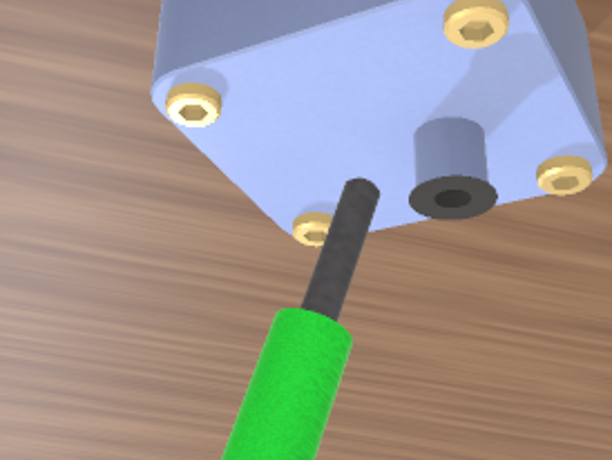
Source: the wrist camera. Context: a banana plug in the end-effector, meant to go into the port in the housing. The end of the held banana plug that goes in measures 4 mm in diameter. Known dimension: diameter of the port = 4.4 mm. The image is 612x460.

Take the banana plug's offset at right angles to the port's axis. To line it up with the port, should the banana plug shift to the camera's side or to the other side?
the other side
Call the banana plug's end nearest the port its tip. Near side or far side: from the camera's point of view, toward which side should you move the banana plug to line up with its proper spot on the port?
Far side
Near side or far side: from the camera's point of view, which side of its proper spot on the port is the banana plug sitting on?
Near side
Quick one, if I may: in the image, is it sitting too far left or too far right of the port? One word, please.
left
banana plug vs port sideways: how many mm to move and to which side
9.8 mm, right
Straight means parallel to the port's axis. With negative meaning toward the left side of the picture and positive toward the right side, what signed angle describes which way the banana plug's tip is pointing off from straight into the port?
+16.7°
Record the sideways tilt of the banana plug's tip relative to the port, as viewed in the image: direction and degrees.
Right, 16.7°
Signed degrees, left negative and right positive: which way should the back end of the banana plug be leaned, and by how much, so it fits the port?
+16.7°
